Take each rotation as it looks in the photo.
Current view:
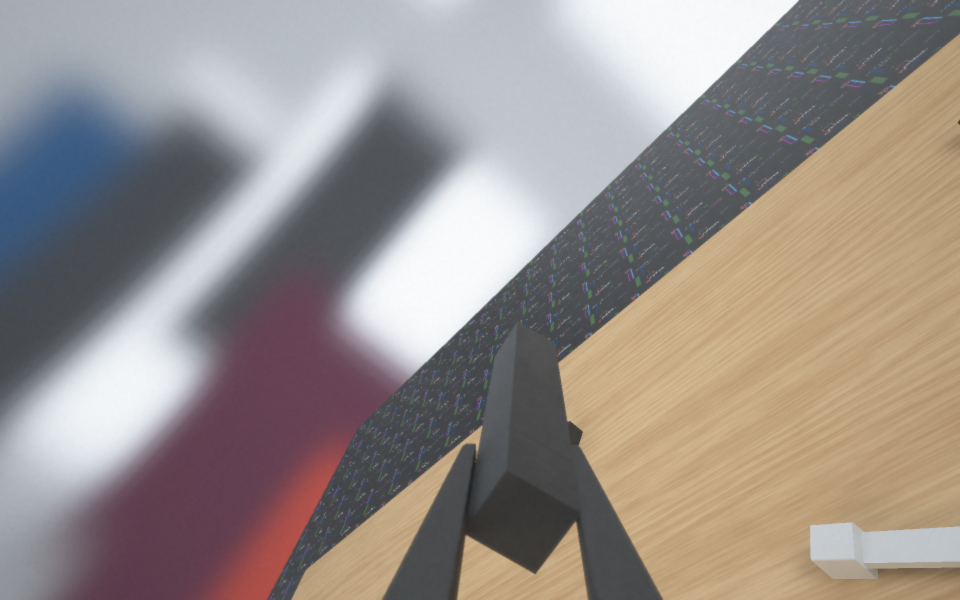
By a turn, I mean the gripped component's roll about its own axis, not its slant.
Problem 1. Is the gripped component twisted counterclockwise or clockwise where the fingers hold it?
Clockwise

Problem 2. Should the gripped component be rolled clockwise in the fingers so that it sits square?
No
